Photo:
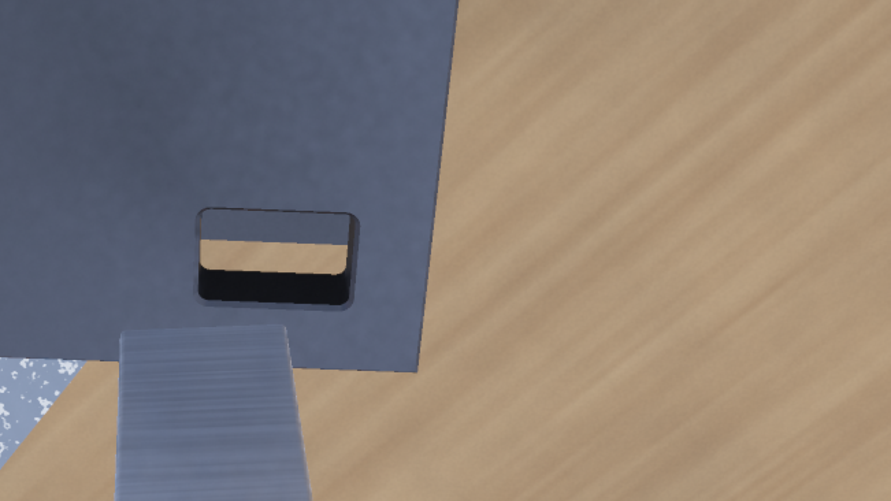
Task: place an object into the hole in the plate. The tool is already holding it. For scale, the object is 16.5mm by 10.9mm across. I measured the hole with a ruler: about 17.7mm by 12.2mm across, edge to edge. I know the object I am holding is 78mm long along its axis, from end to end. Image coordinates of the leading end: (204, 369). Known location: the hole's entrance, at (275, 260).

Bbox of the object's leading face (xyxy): [125, 325, 280, 413]
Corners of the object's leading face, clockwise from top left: (125, 331), (280, 325), (279, 406), (129, 413)
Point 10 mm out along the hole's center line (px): (276, 307)
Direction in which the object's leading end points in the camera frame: [-0.07, -0.42, 0.90]
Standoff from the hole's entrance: 21.7 mm
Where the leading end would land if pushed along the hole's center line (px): (211, 259)
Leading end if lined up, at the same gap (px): (277, 370)

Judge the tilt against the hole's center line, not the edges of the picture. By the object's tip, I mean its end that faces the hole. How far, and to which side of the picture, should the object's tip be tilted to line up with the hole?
4° to the right

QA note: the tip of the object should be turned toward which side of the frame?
Right

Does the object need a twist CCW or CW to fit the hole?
It needs a 3° twist CW.

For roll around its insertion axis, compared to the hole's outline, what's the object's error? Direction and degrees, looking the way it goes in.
Counterclockwise 3°
